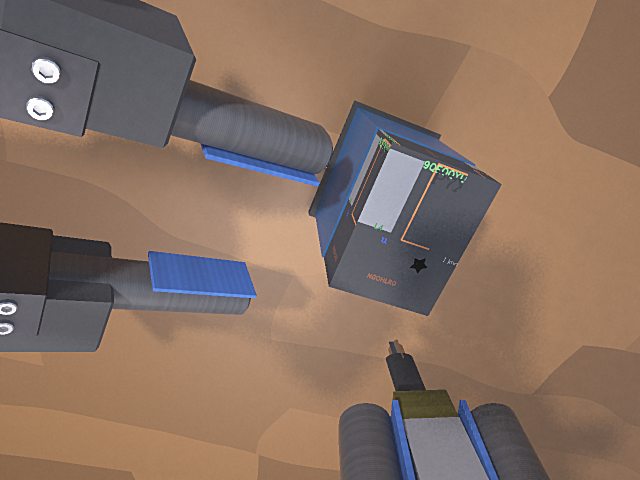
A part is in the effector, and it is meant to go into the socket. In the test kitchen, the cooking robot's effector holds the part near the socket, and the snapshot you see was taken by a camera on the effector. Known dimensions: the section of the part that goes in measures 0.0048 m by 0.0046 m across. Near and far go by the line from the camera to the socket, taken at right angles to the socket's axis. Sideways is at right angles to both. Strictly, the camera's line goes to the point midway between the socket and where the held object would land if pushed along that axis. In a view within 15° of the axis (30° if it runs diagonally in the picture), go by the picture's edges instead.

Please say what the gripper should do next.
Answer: Tilt the part's back end 4 degrees away from the viewer, pivoting on its leading end. Twist it 21 degrees clockwise, as seen from its back end. Shift the part 17.7 mm to the right and 18.9 mm toward the viewer. Then slide it straight in.
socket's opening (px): (418, 265)
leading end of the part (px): (394, 344)
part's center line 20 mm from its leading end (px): (408, 384)
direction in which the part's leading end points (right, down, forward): [-0.05, -0.35, 0.94]
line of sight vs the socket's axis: 32 degrees

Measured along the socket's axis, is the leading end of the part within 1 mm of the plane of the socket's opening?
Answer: no
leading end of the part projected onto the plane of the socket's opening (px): (388, 329)
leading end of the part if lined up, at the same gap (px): (426, 277)
